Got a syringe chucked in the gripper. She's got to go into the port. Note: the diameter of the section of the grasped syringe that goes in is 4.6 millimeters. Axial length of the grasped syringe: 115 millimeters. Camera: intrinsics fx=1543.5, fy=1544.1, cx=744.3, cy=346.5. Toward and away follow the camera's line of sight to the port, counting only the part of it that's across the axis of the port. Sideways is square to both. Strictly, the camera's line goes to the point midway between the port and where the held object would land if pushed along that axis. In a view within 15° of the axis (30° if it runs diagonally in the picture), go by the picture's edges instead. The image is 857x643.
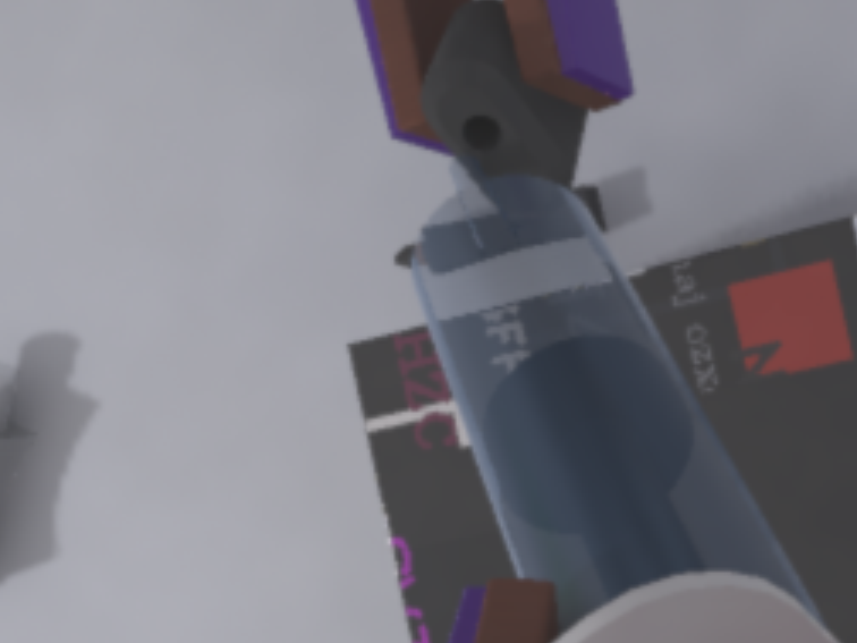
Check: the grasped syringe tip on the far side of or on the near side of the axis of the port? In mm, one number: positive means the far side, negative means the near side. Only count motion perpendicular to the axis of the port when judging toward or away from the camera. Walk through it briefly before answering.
Leading end at [464, 167], port at [481, 133]
Gap along the axis ≈ 0.8 mm
Pushed straight in, it lands at [465, 164]
Its miss has a component of 35.2 px to the far side
Scale that way ≈ 7.02 px/mm
Offset = 35.2 / 7.02 = 5.0 mm
Final answer: 5.0
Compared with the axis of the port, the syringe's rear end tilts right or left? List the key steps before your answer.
Leading end at [464, 167]
50 mm back along its center line: [568, 393]
If it were straight, that would be at [381, 409]
The difference has a component of 172.2 px right
At about 10.19 px/mm, that's 172.2 / 10.19 = 16.9 mm
Its rear end leans asin(16.9 / 50) = 20° that way, so its leading end points left
Final answer: right
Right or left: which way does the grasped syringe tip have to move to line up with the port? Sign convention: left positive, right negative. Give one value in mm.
-0.7
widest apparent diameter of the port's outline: 41 px
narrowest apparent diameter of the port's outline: 35 px
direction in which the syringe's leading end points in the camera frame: [-0.35, -0.54, 0.76]
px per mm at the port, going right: 8.3
